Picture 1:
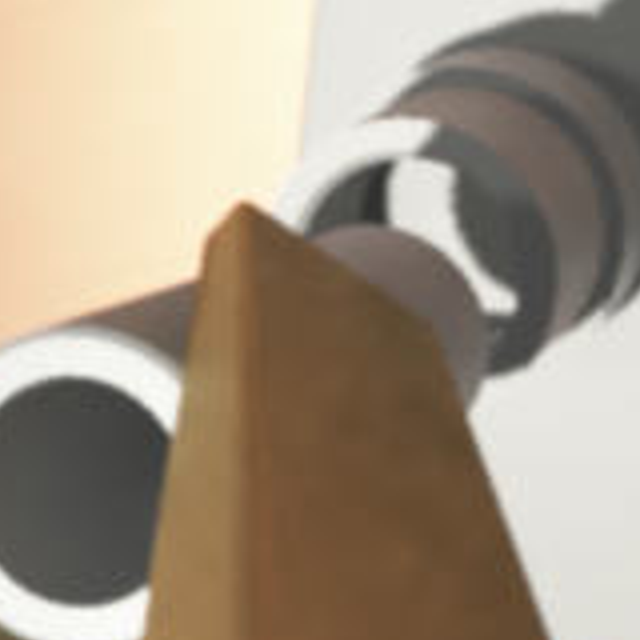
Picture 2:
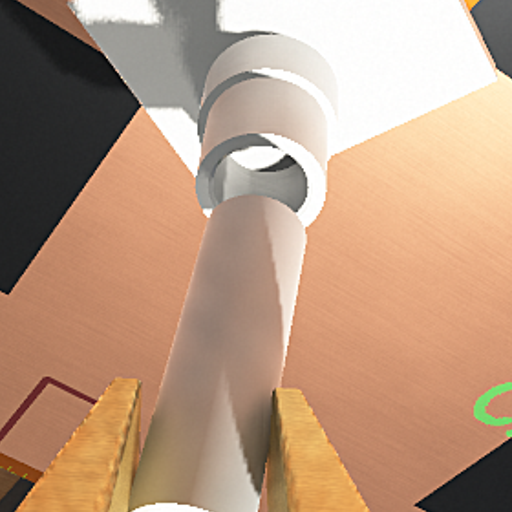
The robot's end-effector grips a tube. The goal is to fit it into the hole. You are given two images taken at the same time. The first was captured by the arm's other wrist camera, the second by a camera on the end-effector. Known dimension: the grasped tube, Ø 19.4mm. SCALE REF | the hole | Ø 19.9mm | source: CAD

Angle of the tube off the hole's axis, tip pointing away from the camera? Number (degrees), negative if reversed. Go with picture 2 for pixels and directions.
-2.9
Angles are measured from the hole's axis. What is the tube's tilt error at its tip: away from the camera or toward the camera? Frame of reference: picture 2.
The tip is off by 2.9° toward the camera.
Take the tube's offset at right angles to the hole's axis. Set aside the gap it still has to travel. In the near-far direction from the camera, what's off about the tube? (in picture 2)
It's too near the camera.
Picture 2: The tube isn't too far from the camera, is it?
No, it isn't.
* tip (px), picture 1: x=372, y=343
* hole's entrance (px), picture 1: x=406, y=272
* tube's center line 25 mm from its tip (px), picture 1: x=288, y=385
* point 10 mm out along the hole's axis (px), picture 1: x=376, y=294
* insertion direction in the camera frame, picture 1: [0.28, -0.22, 0.93]
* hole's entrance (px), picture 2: x=260, y=189
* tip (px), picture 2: x=255, y=234
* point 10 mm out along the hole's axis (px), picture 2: x=256, y=218
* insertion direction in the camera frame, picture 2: [0.12, -0.70, 0.71]
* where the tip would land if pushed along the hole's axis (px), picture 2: x=262, y=177
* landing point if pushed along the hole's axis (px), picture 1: x=429, y=298
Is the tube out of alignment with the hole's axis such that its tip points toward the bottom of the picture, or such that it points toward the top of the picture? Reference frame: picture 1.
down
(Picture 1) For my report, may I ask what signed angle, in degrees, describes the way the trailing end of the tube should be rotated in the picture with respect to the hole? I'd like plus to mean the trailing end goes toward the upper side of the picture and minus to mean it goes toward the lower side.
-5.0°
